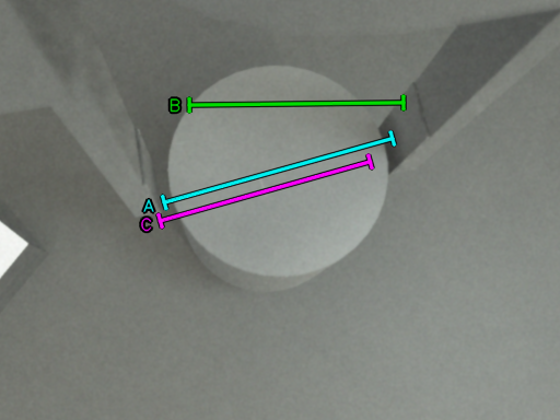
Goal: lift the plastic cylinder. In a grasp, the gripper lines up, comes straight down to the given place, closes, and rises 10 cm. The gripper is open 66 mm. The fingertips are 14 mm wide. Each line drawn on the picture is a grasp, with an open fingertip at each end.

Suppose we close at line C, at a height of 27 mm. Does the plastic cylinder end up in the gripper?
Yes.
